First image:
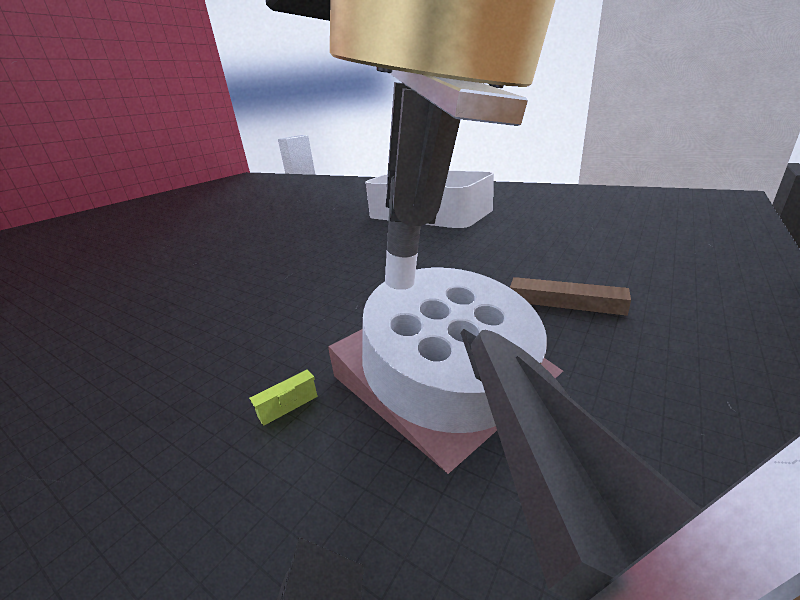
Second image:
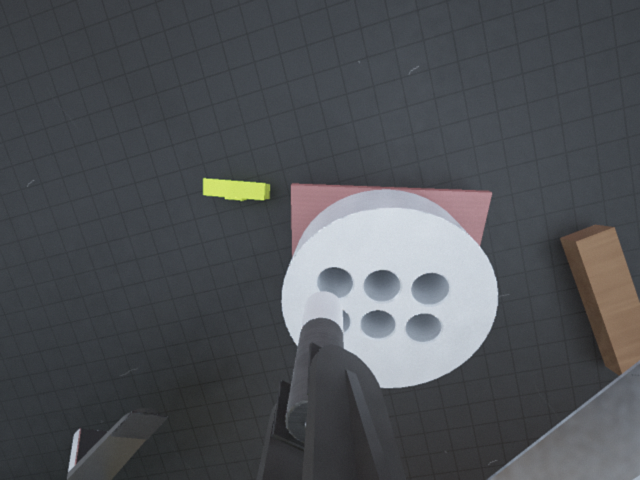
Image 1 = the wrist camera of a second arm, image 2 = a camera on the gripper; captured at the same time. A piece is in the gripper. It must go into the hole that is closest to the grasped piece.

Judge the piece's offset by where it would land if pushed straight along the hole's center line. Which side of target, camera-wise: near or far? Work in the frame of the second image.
Near.
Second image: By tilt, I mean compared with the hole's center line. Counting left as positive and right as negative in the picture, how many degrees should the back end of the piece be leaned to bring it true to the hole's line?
2.6°
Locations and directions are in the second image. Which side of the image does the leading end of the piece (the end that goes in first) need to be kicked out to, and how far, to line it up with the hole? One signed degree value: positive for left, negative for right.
-2.6°
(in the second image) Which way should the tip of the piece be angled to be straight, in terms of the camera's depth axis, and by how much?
Toward the camera, 3.3°
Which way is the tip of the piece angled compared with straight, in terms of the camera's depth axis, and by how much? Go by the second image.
Away from the camera, 3.3°
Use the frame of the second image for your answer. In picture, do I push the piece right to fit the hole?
Yes
